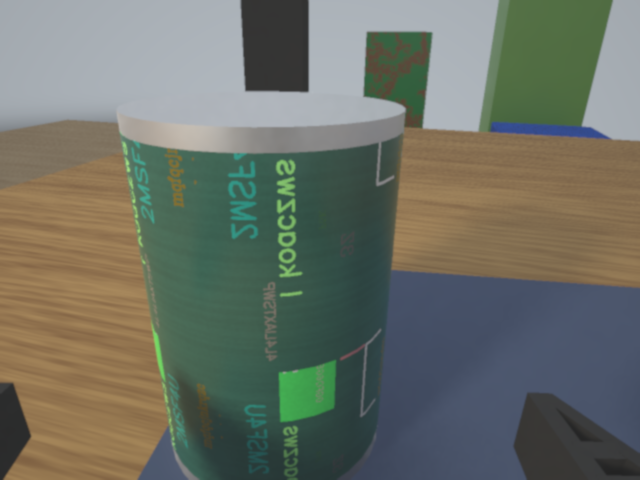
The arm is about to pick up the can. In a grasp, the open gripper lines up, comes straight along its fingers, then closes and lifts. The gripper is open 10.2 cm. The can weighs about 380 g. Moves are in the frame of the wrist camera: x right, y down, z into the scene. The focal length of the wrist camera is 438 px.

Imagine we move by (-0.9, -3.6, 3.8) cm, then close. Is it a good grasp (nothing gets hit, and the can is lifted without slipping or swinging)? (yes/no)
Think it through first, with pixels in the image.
Open fingertips: (80, 235) and (428, 241)
Their height above the table: 7.3 cm
Way in: clear.
The fingers overlap it by 3.2 cm from their tips.
Width at the pads: 7.2 cm
Once gripped, the pads press on it about 10° from head-on.
Weight: about 380 g
Center of mass: (272, 283)
The pads can hold that.
Answer: yes
